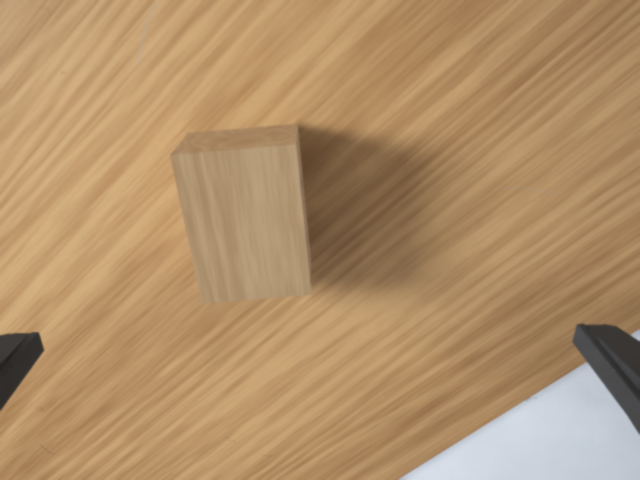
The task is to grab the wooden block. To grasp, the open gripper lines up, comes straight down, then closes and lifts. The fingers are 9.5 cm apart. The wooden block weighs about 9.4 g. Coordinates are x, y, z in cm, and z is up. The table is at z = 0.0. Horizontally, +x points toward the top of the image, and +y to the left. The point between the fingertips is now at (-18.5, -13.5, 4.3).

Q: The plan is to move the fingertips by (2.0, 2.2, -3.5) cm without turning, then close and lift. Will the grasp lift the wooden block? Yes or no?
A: Yes
